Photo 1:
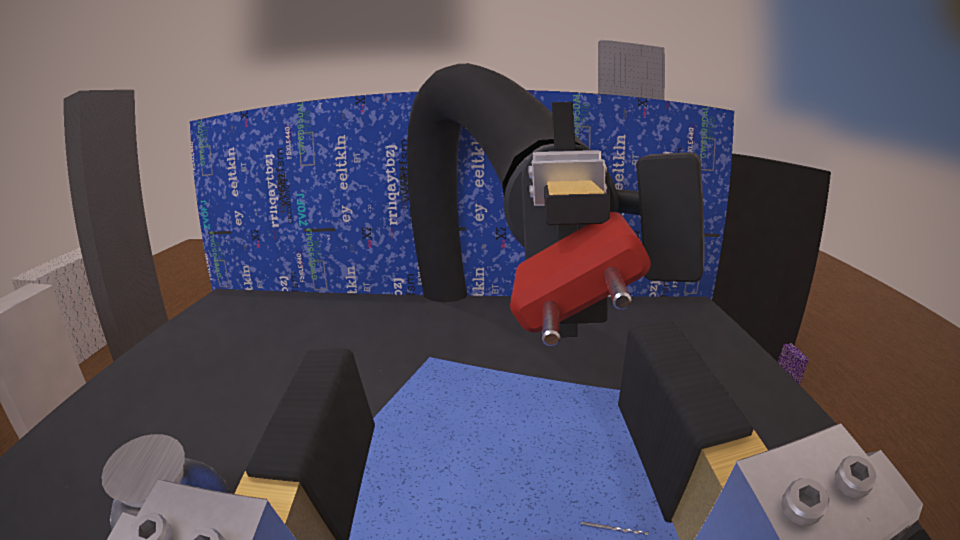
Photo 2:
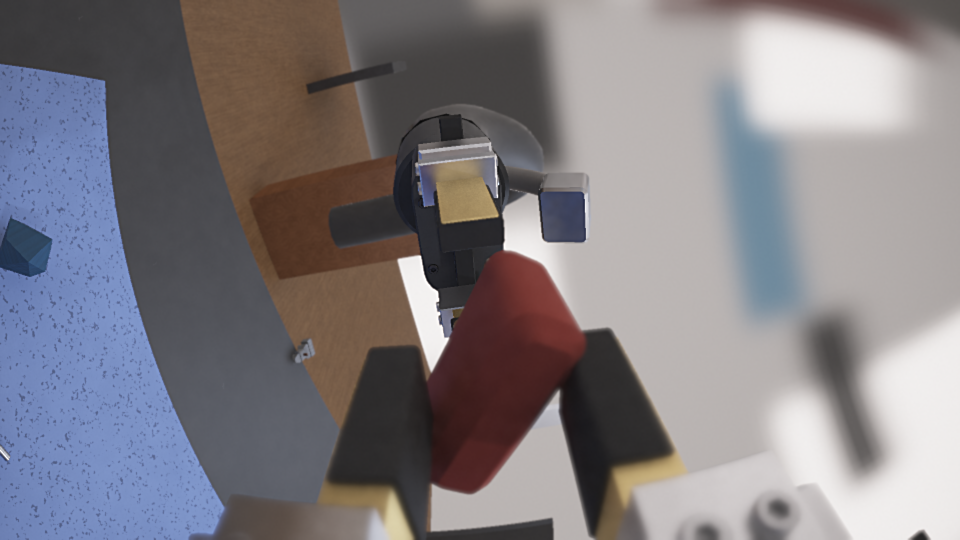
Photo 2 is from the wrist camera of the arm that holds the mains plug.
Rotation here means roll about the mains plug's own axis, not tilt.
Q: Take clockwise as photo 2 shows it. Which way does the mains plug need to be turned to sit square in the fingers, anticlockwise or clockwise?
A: anticlockwise
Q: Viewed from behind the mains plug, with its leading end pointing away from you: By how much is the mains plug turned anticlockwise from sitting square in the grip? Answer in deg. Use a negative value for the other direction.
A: -30
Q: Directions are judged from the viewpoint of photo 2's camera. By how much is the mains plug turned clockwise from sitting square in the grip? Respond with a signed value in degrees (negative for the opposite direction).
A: 30
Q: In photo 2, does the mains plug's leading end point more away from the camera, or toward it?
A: away
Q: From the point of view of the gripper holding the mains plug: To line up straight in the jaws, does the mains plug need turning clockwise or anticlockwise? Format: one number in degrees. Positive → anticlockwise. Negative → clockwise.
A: 30
